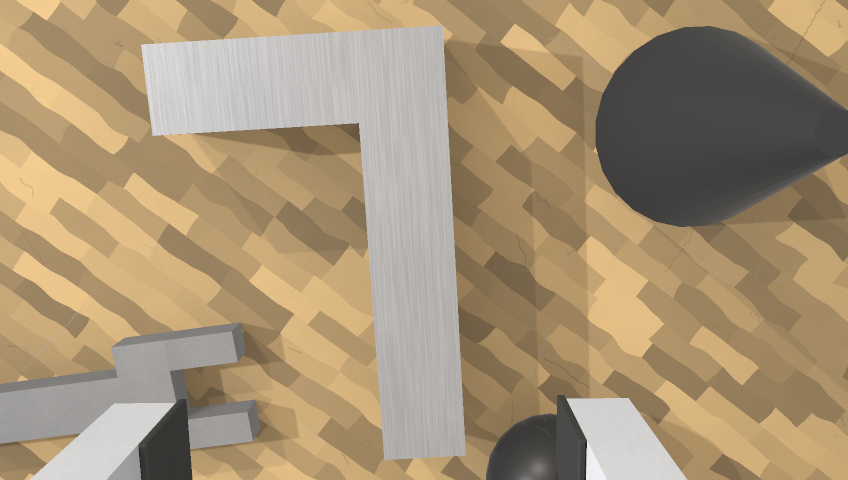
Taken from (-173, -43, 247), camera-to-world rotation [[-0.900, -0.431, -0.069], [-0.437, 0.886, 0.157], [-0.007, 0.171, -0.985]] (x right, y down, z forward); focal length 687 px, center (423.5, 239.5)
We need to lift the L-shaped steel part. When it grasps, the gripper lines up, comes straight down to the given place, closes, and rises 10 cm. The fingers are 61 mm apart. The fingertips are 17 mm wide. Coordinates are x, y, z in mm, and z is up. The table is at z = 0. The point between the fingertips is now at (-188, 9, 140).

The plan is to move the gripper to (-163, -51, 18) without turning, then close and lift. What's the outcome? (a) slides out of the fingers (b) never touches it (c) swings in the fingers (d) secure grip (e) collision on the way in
e

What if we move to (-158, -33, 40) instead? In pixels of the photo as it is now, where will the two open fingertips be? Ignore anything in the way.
(266, 127) and (470, 124)

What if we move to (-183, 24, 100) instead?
(207, 408) and (475, 405)

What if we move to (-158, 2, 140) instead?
(36, 330) and (412, 326)

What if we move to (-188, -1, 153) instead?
(187, 429) and (605, 424)
